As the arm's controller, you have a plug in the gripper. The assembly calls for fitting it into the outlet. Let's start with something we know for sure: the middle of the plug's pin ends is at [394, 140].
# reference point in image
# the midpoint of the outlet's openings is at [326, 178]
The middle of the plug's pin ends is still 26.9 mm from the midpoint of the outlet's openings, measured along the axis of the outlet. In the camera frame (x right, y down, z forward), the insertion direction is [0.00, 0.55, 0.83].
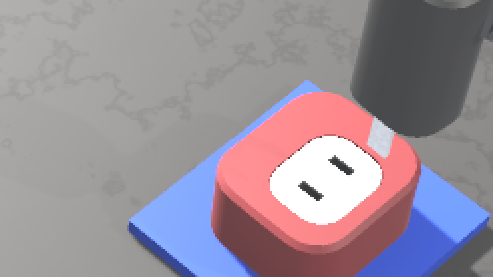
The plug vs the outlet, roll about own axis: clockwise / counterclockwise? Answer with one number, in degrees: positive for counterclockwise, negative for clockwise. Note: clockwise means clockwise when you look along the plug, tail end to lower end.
-5
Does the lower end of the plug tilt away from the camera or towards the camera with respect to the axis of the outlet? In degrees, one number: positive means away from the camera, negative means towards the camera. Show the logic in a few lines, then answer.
If it were straight, the plug would be seen about 40° from end-on
It's seen about 44° from end-on
Its tail end leans 44 - 40 = 4° away from the camera, so its lower end points towards the camera
Answer: -4
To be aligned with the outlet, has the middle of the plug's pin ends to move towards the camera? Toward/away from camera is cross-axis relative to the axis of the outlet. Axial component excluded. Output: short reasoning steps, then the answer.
Lower end at [394, 140], outlet at [326, 178]
Gap along the axis ≈ 26.9 mm
Pushed straight in, it lands at [379, 203]
Its miss has a component of 13.3 px towards the camera
Scale that way ≈ 2.87 px/mm
Offset = 13.3 / 2.87 = 4.6 mm
Answer: No
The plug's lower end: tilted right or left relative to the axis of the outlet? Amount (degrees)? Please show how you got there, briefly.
Lower end at [394, 140]
30 mm back along its center line: [415, 58]
If it were straight, that would be at [412, 63]
The difference has a component of 1.9 px right
At about 4.08 px/mm, that's 1.9 / 4.08 = 0.5 mm
Its tail end leans asin(0.5 / 30) = 1° that way, so its lower end points left
Answer: 1° left
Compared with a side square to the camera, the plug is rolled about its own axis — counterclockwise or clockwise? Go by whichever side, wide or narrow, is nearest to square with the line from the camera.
Clockwise
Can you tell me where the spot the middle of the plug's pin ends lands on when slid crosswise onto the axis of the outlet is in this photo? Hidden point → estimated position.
[338, 115]
